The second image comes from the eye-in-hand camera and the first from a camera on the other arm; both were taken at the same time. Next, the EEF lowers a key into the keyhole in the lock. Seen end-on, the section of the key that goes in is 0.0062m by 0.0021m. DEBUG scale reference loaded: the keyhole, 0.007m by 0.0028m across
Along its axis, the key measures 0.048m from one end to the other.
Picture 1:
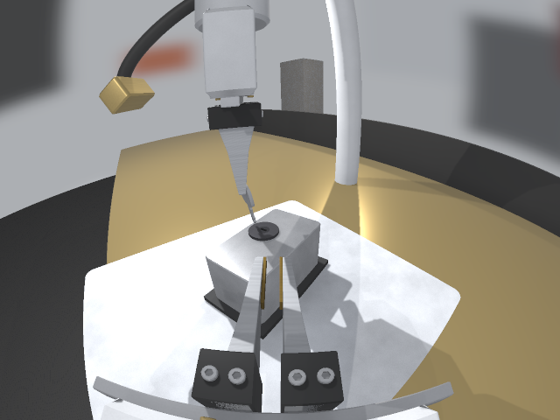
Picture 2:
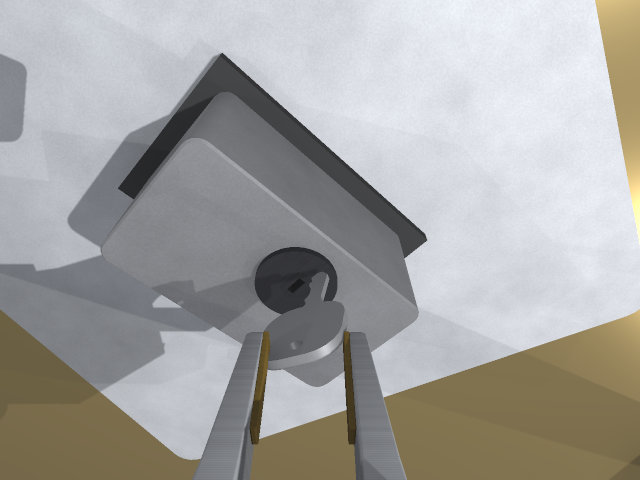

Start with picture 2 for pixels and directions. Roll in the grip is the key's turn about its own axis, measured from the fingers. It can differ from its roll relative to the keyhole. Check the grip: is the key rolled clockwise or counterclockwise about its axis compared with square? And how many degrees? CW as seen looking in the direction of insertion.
21 degrees counterclockwise
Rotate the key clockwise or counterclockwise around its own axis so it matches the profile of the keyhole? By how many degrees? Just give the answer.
25 degrees counterclockwise
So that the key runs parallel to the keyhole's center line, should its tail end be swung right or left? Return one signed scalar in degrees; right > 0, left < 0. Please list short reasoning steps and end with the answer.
Leading end at (321, 274)
30 mm back along its center line: (306, 321)
If it were straight, that would be at (321, 336)
The difference has a component of 15.7 px left
At about 3.42 px/mm, that's 15.7 / 3.42 = 4.6 mm
Its tail end leans asin(4.6 / 30) = 9° that way, so its leading end points right
Answer: +9
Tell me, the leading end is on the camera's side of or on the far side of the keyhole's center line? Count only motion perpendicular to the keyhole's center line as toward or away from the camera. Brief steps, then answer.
Picture 2: leading end at (321, 274), keyhole at (296, 285)
Picture 1: leading end at (255, 222), keyhole at (263, 229)
Let g be the gap along the axis, d the offset away from picture 2's camera, and s the offset to the right in picture 2
s ≈ 8.9 mm
In picture 2 it looks -4.4 mm out along the axis: 0.63 g + 0.78 d - 0.03 s = -4.4
In picture 1 it looks 7.6 mm out along the axis: 0.85 g + 0.53 s = 7.6
Solving: g = 3.4 mm, d = -8.0 mm
Answer: camera's side
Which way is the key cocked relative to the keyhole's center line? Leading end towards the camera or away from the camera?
away
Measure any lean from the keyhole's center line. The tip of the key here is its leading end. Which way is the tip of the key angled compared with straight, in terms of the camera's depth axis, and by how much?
Away from the camera, 10°
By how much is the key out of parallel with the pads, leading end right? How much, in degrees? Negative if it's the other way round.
+8
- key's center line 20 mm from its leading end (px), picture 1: (250, 207)
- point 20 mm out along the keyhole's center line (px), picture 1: (262, 211)
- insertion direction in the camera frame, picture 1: [0.03, 0.89, 0.46]
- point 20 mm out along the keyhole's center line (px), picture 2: (293, 323)
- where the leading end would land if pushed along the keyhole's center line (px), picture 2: (321, 268)
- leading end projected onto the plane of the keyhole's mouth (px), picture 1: (255, 225)
